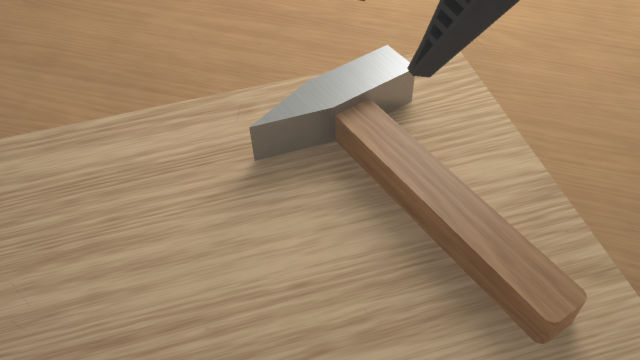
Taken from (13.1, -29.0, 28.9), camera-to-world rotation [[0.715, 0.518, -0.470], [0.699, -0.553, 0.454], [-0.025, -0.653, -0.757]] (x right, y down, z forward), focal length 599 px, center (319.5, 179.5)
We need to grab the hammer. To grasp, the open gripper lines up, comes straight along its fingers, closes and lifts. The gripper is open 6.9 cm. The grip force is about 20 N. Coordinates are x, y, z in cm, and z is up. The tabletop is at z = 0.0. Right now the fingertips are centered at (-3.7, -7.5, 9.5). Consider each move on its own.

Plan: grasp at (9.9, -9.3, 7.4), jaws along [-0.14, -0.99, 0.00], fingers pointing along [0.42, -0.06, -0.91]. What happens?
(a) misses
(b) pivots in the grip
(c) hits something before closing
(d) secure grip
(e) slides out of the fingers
a

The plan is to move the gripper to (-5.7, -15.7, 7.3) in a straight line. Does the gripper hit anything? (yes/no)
no
